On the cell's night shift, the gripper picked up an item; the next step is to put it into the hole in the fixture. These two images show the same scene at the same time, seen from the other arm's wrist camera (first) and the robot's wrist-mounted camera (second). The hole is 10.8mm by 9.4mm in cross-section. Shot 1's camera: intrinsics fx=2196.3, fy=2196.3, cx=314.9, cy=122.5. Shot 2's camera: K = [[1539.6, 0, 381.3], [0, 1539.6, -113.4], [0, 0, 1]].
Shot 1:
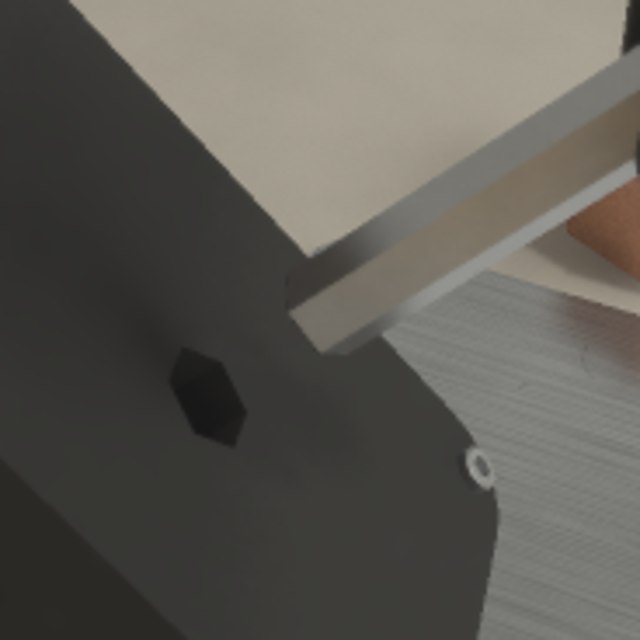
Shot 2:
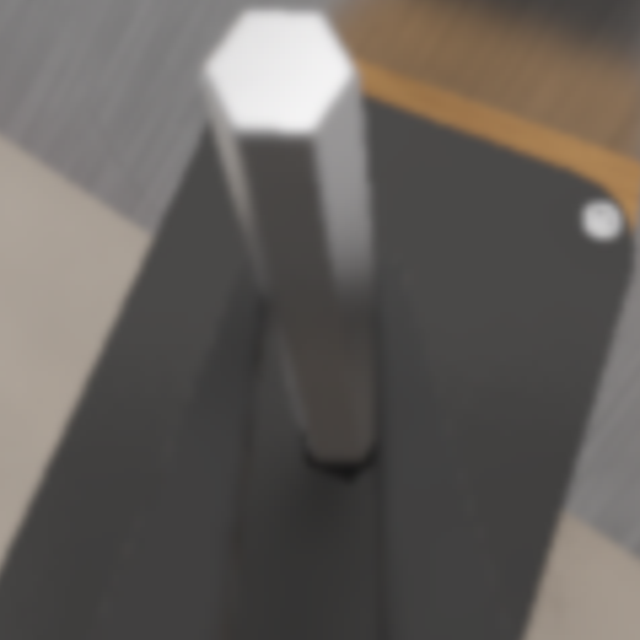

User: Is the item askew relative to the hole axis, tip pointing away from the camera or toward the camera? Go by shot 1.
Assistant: Toward
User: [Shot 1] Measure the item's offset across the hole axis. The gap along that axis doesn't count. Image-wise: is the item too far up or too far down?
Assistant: Too far up
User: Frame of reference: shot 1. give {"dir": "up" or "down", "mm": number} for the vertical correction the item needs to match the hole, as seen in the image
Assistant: {"dir": "down", "mm": 1.5}
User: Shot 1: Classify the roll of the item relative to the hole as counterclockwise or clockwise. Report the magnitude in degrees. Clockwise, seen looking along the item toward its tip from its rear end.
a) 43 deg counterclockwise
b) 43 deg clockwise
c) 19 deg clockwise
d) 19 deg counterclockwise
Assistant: d
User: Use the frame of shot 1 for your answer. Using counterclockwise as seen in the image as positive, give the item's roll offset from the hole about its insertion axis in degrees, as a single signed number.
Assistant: 19
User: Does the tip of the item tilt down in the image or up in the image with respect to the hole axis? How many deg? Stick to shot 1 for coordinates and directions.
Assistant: 1 deg down
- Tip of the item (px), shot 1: (313, 316)
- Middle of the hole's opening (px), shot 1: (208, 397)
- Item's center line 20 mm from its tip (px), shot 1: (485, 207)
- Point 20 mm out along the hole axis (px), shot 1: (367, 303)
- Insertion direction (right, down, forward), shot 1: [-0.74, 0.48, 0.47]
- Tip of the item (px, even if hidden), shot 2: (340, 420)
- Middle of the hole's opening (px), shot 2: (343, 433)
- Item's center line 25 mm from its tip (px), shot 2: (329, 355)
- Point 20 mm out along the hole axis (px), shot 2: (346, 393)
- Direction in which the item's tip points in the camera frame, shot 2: [0.02, 0.53, 0.85]
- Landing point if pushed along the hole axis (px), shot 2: (338, 448)
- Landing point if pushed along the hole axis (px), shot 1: (196, 385)
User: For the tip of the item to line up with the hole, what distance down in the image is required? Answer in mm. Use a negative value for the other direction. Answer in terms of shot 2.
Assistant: -1.6
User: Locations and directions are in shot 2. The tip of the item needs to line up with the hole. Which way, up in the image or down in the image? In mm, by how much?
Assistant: 1.6 mm up
